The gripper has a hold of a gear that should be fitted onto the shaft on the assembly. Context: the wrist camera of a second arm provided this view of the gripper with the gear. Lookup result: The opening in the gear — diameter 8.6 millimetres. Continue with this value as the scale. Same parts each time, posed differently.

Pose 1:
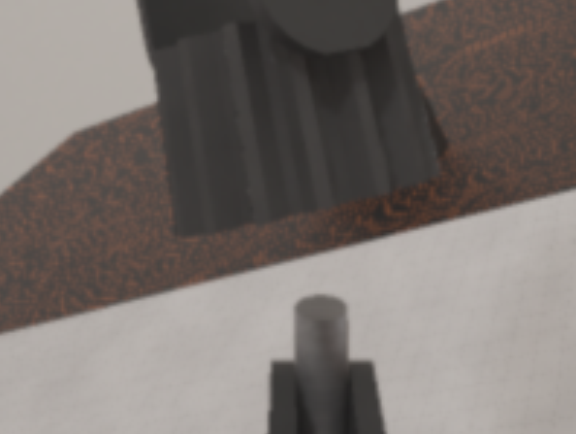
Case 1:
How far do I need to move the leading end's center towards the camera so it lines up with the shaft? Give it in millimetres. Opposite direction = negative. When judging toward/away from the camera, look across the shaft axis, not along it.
-1.0

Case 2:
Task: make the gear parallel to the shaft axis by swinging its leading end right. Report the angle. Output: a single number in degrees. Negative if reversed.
-12.2

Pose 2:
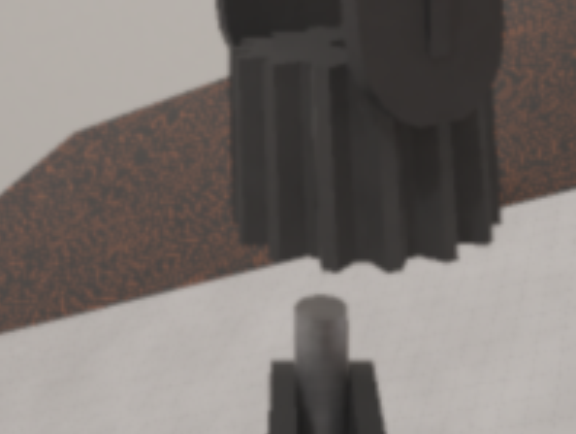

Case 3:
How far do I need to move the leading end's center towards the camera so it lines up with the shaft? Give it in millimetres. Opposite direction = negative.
1.2

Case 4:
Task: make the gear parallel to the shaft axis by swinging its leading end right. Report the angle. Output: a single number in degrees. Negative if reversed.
-2.4

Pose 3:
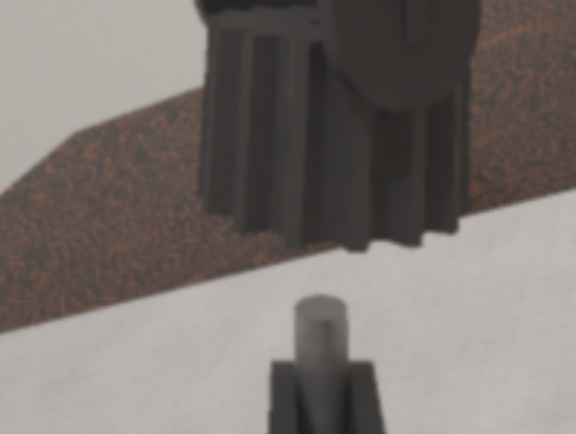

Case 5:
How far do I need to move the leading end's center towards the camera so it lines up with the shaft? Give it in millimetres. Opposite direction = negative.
-0.6

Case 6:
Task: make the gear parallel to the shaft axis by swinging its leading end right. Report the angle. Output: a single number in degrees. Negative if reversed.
2.6

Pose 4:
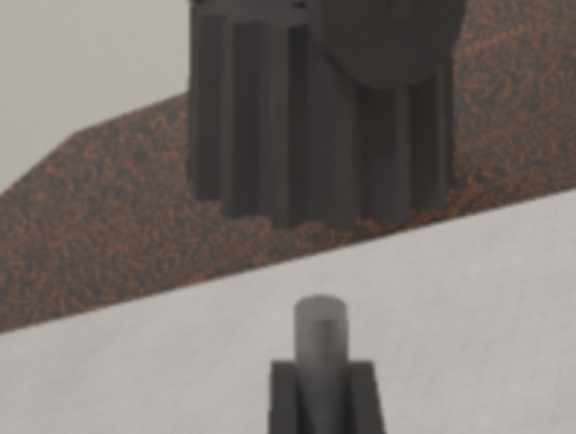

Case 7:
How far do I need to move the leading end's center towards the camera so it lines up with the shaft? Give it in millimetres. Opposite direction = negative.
0.0

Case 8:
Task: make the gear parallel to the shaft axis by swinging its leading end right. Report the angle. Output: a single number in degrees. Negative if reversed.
0.0

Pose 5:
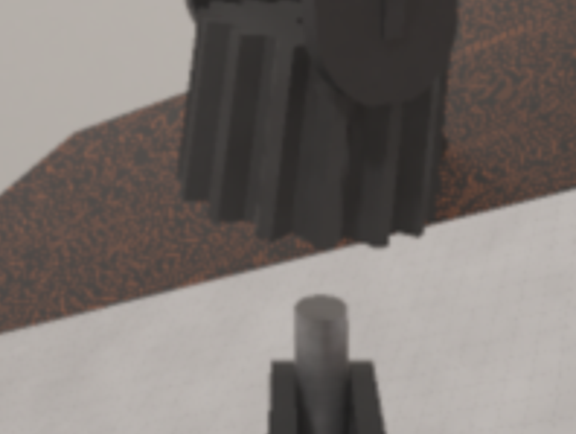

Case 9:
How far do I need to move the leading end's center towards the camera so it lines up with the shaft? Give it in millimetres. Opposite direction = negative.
4.0

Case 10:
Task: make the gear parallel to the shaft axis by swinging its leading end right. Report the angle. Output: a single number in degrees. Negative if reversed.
6.9

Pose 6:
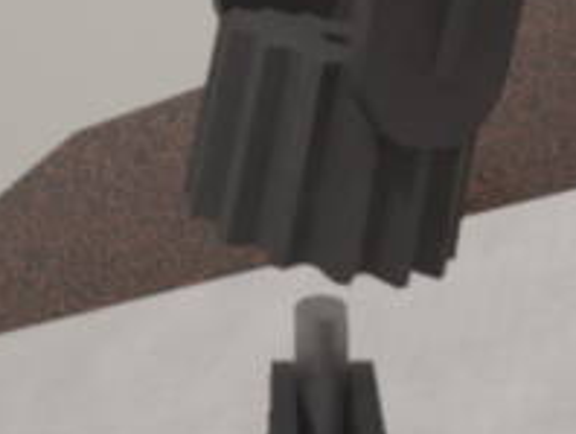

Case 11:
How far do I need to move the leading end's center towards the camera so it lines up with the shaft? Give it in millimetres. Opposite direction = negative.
-3.4

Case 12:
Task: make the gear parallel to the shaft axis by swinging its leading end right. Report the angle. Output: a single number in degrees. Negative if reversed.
11.5

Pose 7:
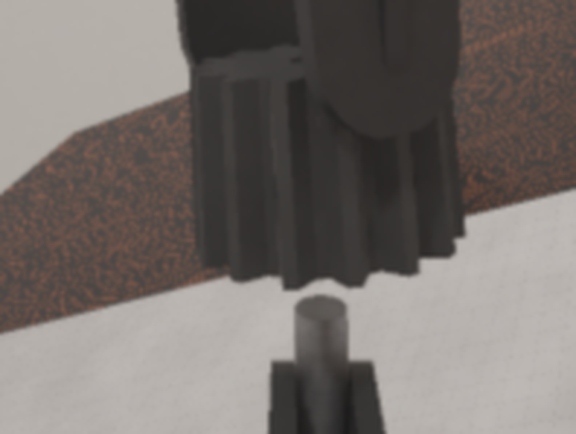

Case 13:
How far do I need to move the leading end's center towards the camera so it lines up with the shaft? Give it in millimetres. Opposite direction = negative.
0.2

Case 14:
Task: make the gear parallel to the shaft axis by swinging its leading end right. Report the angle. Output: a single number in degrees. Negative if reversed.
-3.9

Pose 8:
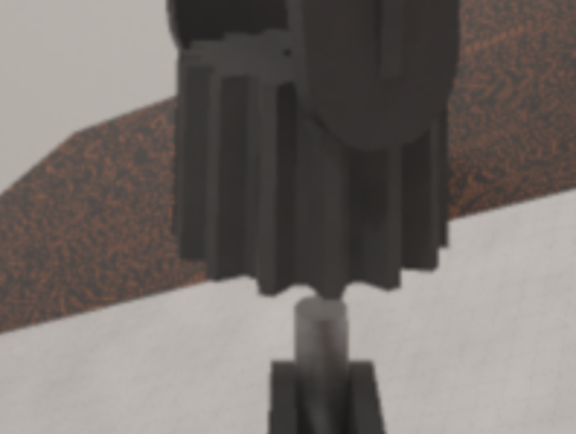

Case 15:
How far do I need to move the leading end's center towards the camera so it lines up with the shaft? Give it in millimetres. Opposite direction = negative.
-3.0

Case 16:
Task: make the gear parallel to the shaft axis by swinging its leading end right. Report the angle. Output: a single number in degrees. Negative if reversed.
0.7
